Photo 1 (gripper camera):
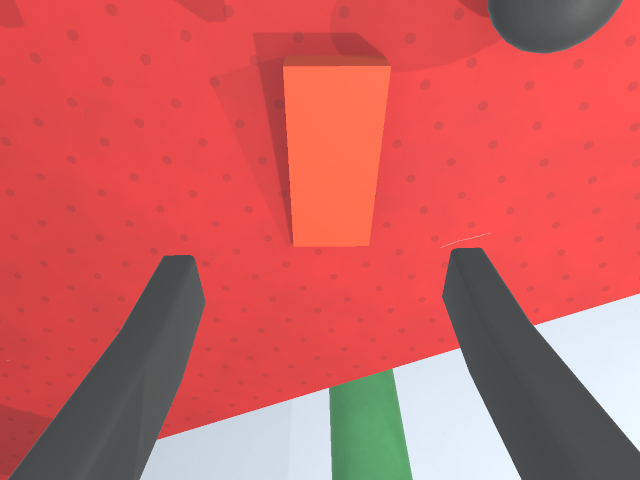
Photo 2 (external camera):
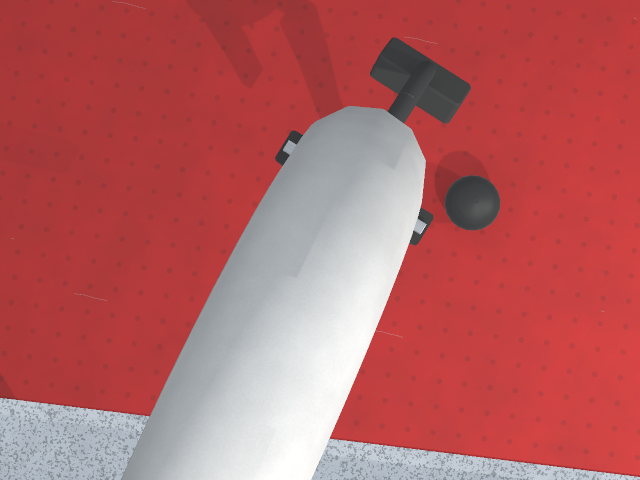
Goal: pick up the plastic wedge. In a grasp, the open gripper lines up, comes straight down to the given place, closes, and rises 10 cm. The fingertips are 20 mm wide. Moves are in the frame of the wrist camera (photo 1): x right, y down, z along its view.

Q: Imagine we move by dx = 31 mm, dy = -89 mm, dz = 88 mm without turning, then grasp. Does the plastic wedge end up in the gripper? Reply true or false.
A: false

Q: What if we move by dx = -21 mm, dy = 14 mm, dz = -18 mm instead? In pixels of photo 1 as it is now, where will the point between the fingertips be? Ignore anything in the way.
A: (244, 338)

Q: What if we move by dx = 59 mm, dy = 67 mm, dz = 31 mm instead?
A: (480, 450)

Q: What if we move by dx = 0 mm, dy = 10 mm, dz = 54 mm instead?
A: (322, 290)

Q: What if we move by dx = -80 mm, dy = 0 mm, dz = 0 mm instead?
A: (56, 278)

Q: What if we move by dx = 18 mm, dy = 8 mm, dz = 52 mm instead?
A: (364, 285)

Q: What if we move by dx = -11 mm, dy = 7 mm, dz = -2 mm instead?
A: (284, 301)

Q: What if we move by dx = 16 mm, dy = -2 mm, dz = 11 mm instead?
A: (372, 267)
